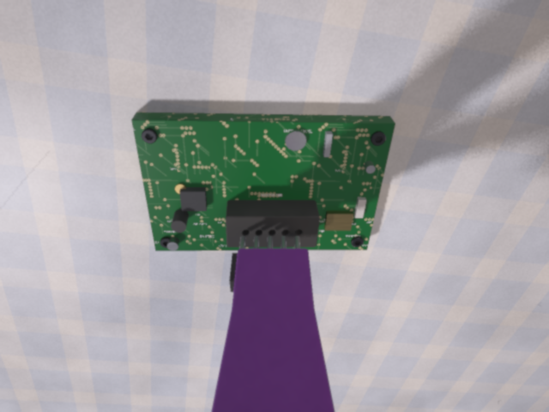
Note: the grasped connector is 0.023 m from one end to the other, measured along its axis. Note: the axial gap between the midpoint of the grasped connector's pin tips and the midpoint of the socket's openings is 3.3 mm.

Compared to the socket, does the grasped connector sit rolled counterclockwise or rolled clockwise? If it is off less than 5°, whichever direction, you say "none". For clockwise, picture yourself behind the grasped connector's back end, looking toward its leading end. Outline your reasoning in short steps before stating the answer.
Across its leading end, its midline runs from [240, 237] to [299, 237]
Matched to the socket, that would run from [240, 237] to [299, 238]
So it's rolled about 2° counterclockwise
Final answer: none

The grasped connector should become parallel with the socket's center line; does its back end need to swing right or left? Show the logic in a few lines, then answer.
Leading end at [269, 237]
10 mm back along its center line: [269, 257]
If it were straight, that would be at [271, 255]
The difference has a component of 1.4 px left
At about 2.81 px/mm, that's 1.4 / 2.81 = 0.5 mm
Its back end leans asin(0.5 / 10) = 3° that way, so its leading end points right
Final answer: right

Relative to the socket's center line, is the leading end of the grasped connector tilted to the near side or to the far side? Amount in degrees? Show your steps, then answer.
Leading end at [269, 237]
10 mm back along its center line: [269, 257]
If it were straight, that would be at [271, 255]
The difference has a component of 1.8 px to the far side
At about 2.09 px/mm, that's 1.8 / 2.09 = 0.9 mm
Its back end leans asin(0.9 / 10) = 5° that way, so its leading end points to the near side
Final answer: 5° to the near side

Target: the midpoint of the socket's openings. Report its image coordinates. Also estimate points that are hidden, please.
[272, 232]

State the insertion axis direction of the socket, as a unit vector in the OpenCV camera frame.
[-0.04, -0.58, 0.82]

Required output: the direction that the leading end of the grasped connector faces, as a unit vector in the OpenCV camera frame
[0.00, -0.65, 0.76]

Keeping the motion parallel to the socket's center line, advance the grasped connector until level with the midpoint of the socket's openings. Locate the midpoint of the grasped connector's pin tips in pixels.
[269, 232]
